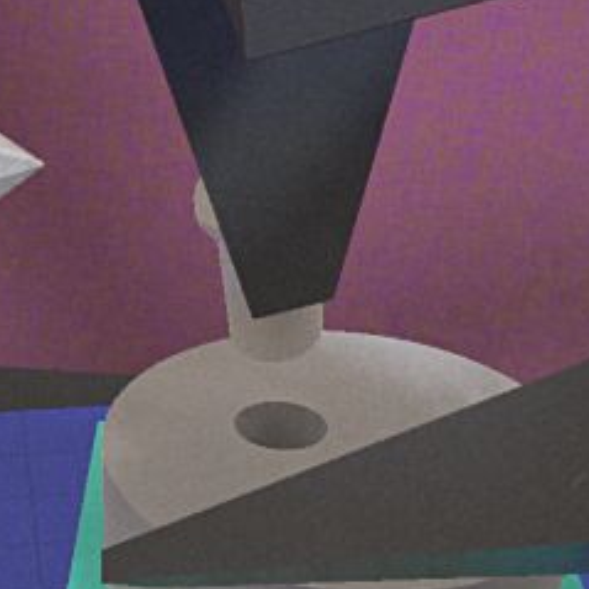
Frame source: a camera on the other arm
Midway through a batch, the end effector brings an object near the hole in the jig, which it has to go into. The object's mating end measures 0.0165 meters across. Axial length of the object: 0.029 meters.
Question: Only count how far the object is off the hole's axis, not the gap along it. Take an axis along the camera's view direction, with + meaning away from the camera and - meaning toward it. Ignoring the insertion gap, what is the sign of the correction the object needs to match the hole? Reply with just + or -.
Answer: -

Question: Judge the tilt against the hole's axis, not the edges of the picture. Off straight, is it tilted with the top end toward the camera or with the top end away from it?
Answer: Top toward

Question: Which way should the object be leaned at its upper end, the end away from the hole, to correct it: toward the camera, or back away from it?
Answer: Back away from it

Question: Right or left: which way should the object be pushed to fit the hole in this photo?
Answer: It should be pushed to the right.

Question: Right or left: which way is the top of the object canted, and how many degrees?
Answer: Left, 8 degrees

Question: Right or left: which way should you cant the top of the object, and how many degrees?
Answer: Right, 8 degrees
